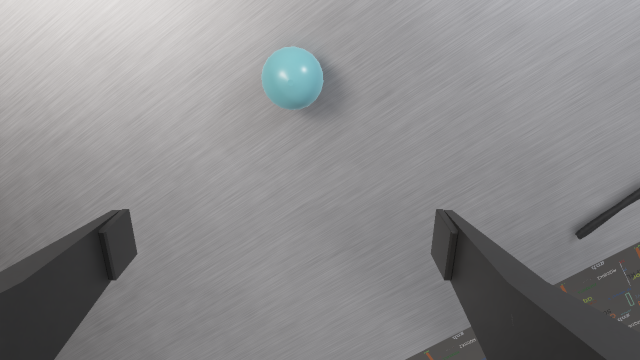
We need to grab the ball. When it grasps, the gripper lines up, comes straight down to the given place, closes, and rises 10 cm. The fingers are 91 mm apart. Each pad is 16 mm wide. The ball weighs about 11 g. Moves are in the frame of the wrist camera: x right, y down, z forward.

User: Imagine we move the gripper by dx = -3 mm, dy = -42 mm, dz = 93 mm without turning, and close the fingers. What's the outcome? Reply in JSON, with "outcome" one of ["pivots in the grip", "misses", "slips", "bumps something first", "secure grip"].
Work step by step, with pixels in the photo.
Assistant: Open fingertips: (210, 130) and (377, 131)
Their height above the table: 22 mm
Way in: clear.
Between the pads: nothing. They close 4 mm to the side of it.
Answer: {"outcome": "misses"}

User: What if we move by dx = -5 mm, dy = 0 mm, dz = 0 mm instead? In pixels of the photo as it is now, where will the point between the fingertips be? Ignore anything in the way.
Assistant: (267, 231)

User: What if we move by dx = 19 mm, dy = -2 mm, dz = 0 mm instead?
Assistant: (347, 225)
